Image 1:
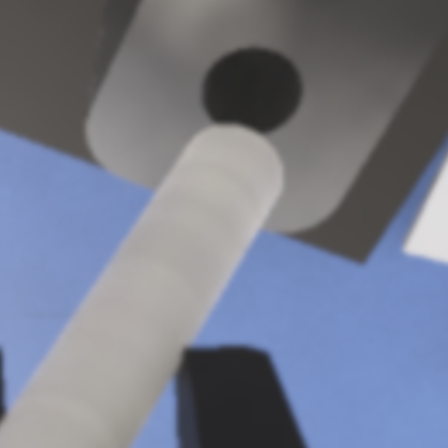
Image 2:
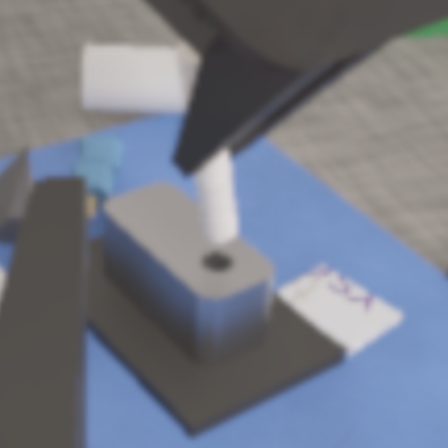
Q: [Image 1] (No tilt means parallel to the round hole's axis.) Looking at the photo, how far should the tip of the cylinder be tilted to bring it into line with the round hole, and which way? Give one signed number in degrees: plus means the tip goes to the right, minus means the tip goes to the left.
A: -17°
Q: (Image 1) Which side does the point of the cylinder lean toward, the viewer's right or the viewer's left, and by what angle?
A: The viewer's right, 17°
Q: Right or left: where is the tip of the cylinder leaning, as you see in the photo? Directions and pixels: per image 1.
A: right
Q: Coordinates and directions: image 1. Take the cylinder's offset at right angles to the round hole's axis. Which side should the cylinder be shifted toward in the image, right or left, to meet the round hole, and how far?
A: Right, 1.5 mm
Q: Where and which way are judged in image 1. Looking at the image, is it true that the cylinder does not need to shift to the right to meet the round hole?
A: No
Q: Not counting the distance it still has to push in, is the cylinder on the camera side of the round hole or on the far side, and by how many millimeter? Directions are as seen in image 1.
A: On the far side, 0.8 mm.
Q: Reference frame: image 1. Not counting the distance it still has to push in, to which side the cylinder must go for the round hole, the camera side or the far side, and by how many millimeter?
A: To the camera side, 0.8 mm.
